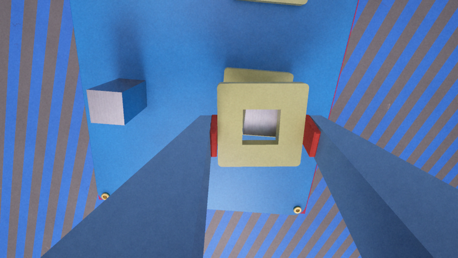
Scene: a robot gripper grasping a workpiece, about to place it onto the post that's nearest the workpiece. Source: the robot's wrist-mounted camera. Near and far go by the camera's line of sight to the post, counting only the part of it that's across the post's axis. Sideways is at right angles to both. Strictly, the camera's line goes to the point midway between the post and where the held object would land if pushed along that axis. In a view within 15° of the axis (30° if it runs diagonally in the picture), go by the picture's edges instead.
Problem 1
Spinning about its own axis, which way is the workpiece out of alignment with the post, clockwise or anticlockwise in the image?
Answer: It's out anticlockwise.

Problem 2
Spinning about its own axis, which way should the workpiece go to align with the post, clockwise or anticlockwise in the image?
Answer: It should go clockwise.

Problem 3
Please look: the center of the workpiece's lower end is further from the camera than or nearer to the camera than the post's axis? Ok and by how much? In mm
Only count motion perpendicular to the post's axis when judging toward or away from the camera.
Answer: Further, 0.6 mm

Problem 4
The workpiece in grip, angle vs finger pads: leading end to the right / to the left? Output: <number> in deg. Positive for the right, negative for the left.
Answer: -0.7

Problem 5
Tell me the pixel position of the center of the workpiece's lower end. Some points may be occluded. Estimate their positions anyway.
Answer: (259,123)

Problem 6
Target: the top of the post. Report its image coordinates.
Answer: (261,120)

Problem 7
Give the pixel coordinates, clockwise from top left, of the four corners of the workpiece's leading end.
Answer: (217,81), (304,81), (296,160), (218,161)

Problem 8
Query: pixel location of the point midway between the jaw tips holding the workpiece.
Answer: (259,125)

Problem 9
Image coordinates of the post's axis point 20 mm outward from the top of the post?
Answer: (269,139)

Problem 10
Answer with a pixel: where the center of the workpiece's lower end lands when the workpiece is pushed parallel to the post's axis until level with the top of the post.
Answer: (258,122)

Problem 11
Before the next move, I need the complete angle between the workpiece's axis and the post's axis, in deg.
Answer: 2.5°

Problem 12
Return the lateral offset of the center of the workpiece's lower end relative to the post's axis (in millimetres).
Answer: 1.6 mm
